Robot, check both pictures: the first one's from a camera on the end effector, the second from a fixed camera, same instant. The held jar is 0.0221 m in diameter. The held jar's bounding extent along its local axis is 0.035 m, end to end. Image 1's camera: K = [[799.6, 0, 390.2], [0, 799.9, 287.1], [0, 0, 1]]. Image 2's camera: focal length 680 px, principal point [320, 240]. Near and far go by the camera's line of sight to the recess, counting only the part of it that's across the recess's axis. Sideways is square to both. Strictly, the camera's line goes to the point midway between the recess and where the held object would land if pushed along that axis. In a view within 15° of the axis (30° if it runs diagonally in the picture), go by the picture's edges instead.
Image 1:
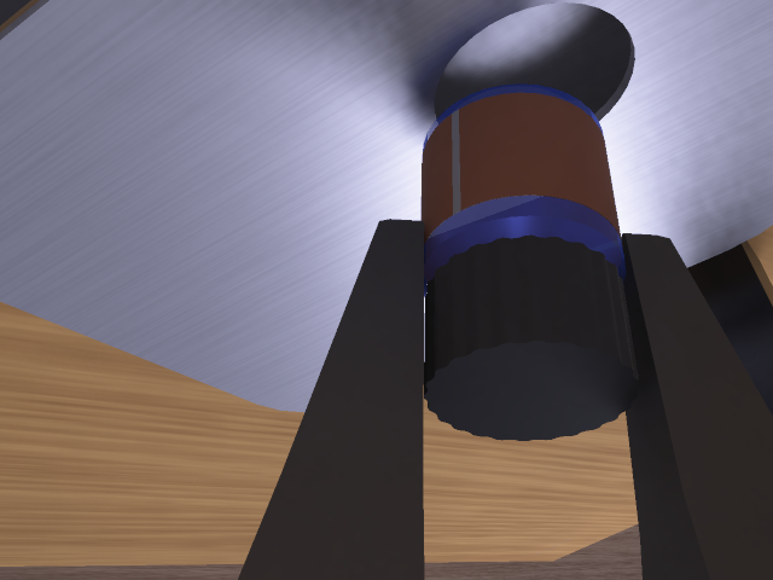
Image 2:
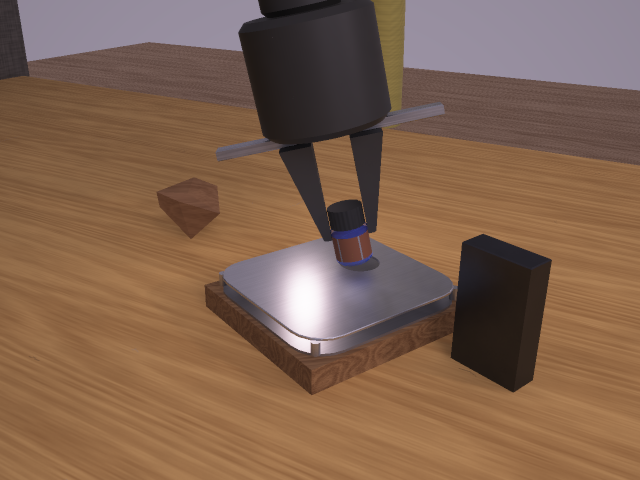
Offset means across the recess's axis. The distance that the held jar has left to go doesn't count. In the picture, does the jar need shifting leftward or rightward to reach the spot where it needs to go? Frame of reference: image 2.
It needs shifting rightward.
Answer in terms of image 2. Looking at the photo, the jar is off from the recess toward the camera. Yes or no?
Yes
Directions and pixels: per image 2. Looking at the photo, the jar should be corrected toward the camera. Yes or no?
No
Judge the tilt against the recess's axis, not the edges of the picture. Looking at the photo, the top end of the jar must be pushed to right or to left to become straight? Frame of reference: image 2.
right
